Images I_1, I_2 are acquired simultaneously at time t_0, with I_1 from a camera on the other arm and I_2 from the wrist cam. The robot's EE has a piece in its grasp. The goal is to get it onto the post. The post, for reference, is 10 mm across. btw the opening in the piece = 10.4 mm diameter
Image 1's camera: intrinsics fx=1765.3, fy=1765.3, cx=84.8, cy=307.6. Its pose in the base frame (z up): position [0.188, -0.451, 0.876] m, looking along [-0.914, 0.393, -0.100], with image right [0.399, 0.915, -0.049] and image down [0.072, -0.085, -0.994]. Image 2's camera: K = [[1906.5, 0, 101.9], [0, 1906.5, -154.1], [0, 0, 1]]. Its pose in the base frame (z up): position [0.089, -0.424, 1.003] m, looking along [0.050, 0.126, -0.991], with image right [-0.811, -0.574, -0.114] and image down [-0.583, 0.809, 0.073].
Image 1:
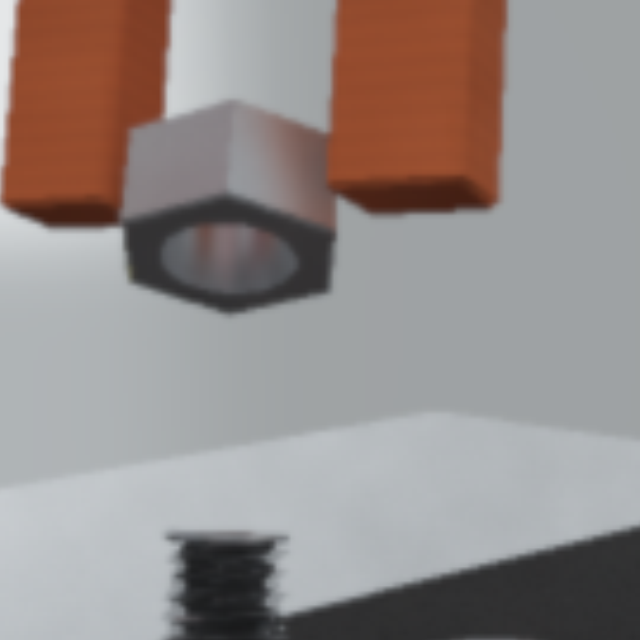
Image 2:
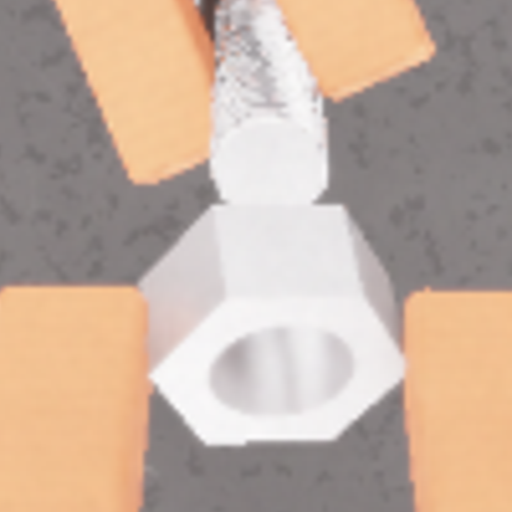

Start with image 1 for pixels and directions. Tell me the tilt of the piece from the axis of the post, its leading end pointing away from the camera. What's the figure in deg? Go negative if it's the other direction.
-22
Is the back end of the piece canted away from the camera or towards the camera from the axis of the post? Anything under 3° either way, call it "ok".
away
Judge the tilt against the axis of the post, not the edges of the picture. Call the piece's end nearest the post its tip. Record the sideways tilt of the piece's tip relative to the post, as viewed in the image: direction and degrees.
Left, 3°
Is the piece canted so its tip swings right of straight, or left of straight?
Left
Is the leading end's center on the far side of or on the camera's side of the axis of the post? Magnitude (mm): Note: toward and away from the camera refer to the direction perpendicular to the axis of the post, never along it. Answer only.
camera's side, 2 mm
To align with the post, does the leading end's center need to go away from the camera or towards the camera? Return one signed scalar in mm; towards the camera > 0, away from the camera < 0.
-2
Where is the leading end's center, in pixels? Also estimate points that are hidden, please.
[227, 259]
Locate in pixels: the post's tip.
[225, 531]
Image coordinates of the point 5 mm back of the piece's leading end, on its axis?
[232, 204]
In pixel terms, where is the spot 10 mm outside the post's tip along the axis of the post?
[228, 400]
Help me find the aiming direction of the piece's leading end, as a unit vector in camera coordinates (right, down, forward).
[-0.10, 0.87, -0.47]
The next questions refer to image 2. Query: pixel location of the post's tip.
[269, 171]
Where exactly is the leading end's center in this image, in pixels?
[264, 275]
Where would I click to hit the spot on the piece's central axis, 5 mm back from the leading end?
[274, 331]
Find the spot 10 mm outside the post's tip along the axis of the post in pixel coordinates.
[271, 230]
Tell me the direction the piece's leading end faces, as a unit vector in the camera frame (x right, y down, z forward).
[-0.07, -0.61, 0.79]
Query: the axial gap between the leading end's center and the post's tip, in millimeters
21 mm
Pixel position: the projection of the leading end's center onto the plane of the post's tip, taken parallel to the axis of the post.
[260, 148]
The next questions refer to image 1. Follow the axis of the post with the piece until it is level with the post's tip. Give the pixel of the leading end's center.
[222, 531]
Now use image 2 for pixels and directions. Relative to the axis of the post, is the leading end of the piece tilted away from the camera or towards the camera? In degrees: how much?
towards, 21°
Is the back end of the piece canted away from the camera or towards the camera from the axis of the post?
away
